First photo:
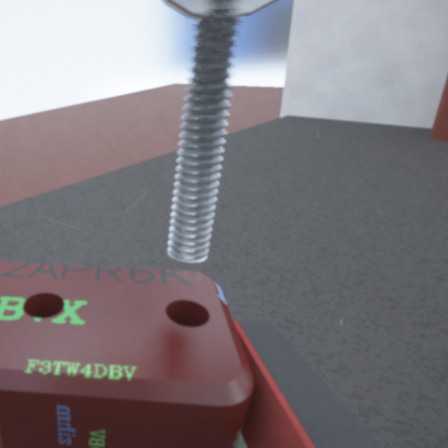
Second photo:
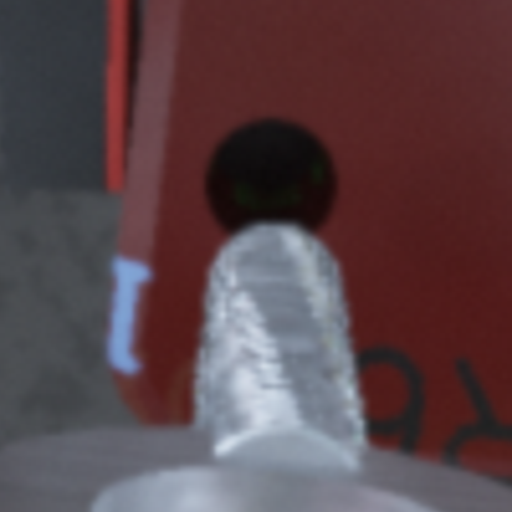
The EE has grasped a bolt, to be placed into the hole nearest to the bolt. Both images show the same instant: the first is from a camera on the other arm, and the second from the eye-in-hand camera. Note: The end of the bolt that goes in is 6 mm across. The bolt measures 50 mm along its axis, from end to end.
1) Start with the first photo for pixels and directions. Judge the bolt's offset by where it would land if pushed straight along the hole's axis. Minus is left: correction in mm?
1.2 mm

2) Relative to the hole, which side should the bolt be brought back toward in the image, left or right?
Right

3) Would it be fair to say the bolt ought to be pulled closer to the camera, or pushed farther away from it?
pulled

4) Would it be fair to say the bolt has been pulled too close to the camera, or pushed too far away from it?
pushed

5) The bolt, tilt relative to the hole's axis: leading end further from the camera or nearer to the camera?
Nearer

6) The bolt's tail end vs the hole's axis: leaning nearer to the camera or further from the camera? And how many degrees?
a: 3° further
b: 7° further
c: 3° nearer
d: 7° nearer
a

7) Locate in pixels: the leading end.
(187, 255)

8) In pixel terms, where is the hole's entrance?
(187, 312)

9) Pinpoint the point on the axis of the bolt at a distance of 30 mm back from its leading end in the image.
(217, 21)

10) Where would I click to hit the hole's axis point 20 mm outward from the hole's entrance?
(206, 185)

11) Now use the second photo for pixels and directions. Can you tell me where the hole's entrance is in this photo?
(271, 184)

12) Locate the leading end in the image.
(274, 287)

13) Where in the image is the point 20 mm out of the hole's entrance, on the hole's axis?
(276, 245)

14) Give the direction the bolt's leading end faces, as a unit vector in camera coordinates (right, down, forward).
[0.02, -0.01, 1.00]

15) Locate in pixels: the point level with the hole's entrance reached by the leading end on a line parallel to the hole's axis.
(272, 260)

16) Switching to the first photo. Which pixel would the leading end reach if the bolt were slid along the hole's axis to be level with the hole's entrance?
(181, 298)
